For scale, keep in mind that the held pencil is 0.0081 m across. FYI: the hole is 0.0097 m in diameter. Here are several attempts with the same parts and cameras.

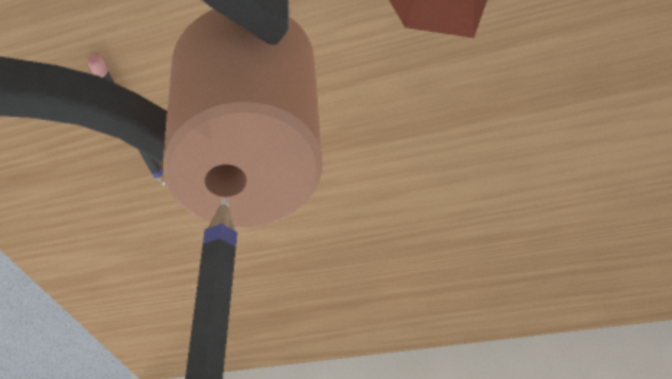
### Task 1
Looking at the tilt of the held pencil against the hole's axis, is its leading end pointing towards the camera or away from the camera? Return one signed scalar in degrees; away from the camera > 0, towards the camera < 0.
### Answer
-1
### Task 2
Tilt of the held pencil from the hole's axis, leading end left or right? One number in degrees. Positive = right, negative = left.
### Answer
4
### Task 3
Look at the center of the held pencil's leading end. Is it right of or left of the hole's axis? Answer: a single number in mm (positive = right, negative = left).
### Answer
0
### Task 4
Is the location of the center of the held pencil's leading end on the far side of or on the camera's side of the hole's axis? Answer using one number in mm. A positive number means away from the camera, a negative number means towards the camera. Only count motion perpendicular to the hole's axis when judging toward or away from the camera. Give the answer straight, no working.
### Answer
-5
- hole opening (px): (225, 180)
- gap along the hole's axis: 12 mm

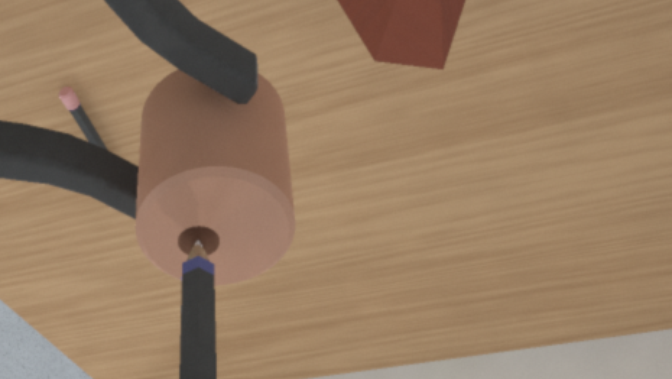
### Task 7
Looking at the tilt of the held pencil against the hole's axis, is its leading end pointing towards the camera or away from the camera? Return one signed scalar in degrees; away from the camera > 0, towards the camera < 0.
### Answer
11
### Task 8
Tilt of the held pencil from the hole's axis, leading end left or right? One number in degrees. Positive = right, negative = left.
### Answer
0
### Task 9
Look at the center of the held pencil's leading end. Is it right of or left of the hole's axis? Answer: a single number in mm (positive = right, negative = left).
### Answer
0
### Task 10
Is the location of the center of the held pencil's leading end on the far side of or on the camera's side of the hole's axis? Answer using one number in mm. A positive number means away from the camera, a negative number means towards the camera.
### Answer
0
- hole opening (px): (198, 241)
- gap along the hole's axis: 0 mm

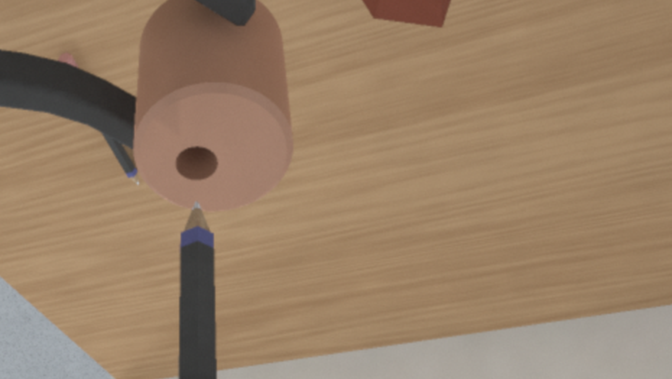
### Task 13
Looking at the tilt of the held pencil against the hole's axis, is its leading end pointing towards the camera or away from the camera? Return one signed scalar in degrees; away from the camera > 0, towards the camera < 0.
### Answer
0
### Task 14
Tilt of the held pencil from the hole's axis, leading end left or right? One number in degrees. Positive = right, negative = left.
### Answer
0
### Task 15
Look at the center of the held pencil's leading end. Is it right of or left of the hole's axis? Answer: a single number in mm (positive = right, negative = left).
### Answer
0
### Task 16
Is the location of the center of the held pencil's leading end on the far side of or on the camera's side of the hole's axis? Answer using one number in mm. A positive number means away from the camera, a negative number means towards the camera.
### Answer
0
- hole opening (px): (196, 163)
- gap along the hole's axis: 13 mm

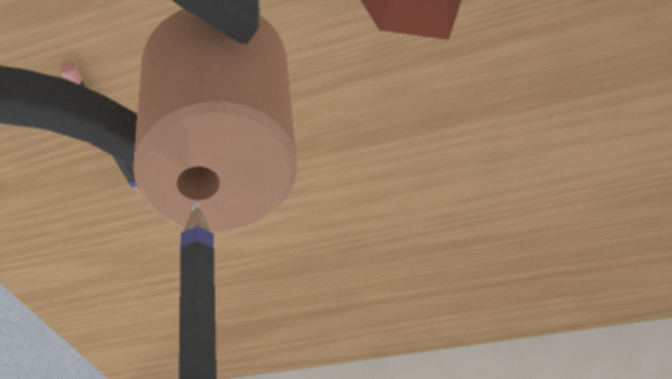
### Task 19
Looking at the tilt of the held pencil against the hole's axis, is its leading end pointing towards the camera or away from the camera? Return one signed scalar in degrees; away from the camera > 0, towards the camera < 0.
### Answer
0
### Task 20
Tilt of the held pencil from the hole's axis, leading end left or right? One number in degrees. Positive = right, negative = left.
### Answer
0
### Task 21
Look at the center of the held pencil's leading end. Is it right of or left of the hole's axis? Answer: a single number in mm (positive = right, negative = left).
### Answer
0
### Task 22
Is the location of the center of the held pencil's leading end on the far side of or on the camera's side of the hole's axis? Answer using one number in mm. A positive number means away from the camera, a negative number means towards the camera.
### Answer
0
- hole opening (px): (198, 183)
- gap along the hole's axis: 6 mm

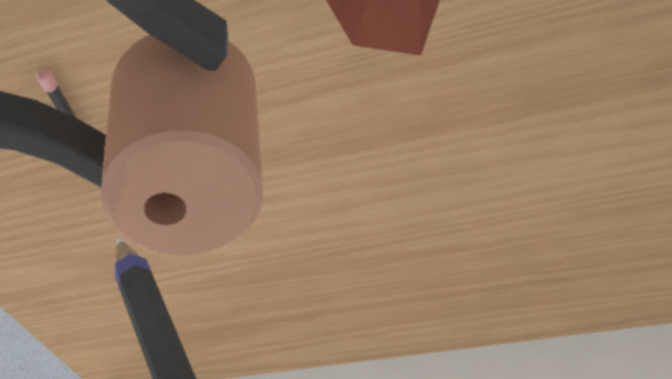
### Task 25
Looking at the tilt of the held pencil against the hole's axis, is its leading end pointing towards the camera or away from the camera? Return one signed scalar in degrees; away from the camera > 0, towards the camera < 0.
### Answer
10
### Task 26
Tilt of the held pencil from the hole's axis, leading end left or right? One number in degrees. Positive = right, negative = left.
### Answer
-15
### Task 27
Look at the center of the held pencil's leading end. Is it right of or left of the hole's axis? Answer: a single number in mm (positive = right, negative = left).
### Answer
-10
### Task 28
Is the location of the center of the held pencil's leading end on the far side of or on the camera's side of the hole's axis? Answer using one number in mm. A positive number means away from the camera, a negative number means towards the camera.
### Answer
5
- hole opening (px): (165, 209)
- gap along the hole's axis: 5 mm

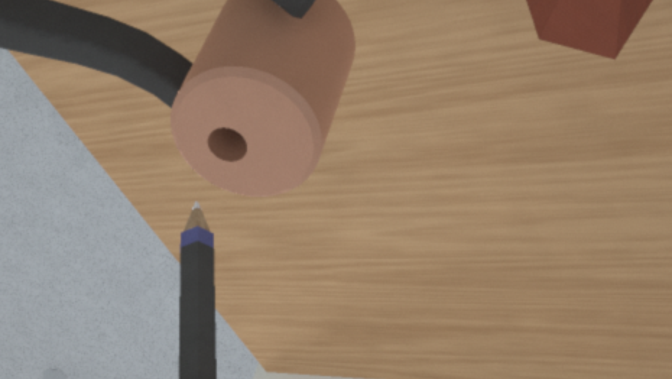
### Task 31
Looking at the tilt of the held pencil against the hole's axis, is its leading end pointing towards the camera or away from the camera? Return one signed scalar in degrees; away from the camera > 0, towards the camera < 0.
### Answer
6
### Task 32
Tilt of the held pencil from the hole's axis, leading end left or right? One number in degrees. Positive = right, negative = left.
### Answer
-16
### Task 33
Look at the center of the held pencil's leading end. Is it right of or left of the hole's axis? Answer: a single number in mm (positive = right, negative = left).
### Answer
-1
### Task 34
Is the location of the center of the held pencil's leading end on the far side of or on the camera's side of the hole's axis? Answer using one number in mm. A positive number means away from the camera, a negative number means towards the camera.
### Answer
-1
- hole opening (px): (227, 144)
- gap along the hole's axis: 23 mm

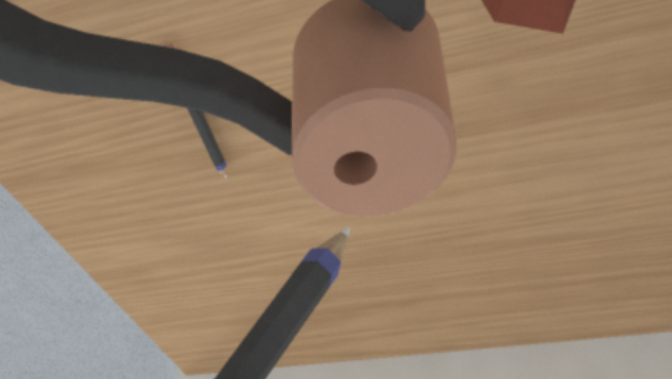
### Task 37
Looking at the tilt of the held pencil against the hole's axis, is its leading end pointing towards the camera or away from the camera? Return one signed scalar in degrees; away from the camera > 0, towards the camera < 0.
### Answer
6
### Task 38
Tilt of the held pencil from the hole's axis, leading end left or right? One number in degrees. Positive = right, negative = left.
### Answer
26
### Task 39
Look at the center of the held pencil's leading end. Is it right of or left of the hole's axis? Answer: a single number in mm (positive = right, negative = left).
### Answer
-2
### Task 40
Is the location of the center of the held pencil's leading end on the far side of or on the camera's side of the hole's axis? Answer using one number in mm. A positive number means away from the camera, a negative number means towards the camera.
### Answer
-1
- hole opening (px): (355, 168)
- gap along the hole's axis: 20 mm
